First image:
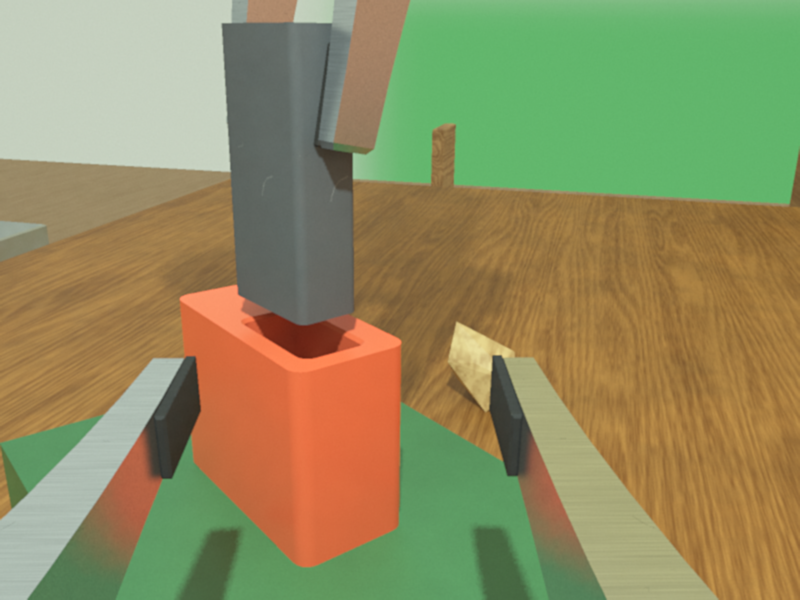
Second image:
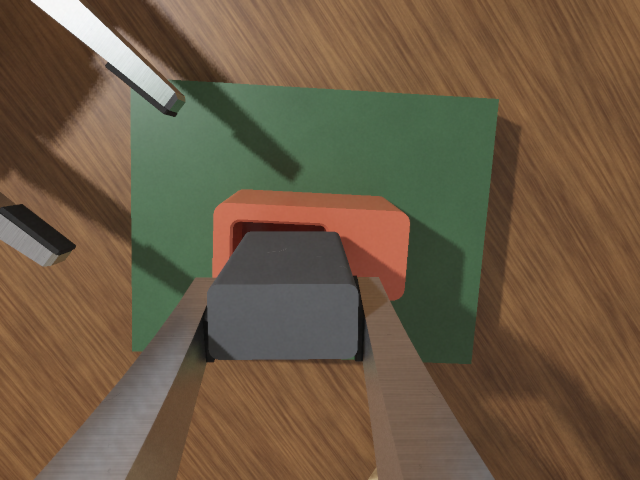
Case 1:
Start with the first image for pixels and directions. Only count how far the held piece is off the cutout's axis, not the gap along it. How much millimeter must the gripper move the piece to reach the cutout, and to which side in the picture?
1.5 mm to the right

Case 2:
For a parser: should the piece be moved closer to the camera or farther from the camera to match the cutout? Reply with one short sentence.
It should be moved closer to the camera.

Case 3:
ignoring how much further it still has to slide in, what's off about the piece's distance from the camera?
it's too far

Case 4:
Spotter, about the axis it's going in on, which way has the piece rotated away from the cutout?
Counterclockwise
